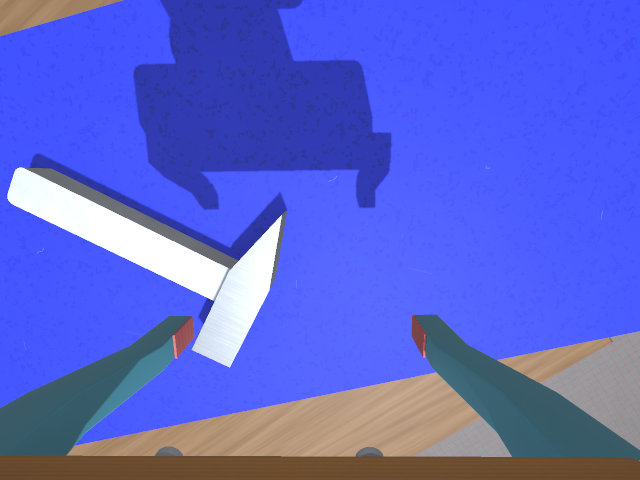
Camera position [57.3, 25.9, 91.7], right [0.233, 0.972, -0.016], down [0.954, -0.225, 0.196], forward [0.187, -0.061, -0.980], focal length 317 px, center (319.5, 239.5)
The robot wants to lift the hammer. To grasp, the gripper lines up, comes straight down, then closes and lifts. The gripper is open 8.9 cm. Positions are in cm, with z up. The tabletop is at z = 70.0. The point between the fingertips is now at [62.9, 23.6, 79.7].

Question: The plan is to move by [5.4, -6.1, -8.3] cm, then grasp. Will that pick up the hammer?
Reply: No.

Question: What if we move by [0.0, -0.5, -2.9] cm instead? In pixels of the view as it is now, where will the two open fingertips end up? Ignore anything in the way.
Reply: [207, 302] and [386, 300]
